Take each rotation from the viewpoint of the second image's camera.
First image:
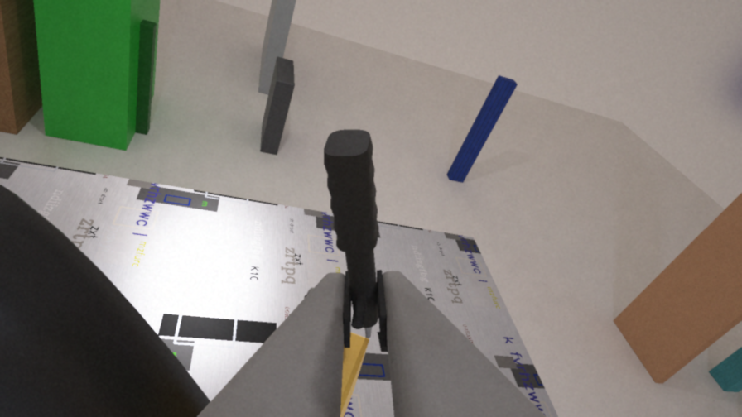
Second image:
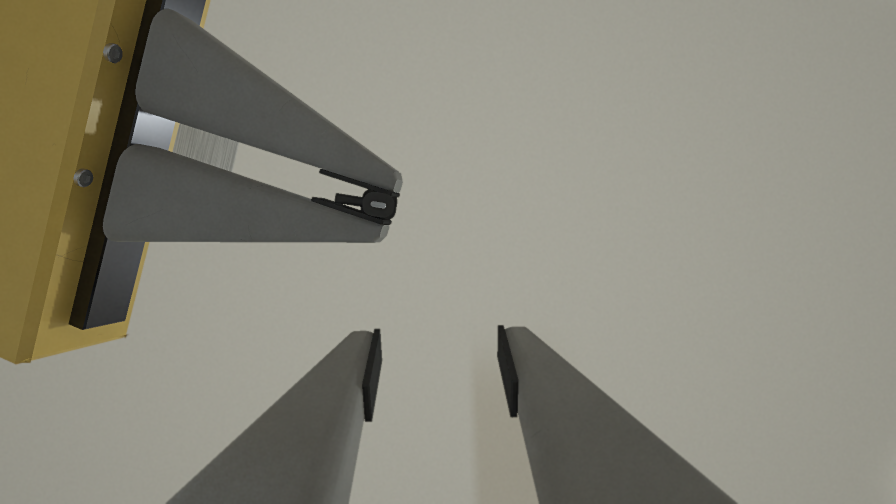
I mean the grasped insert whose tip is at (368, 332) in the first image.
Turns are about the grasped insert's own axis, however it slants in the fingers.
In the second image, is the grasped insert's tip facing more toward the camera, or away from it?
toward
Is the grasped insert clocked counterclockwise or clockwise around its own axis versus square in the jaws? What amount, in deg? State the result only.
counterclockwise, 8 degrees
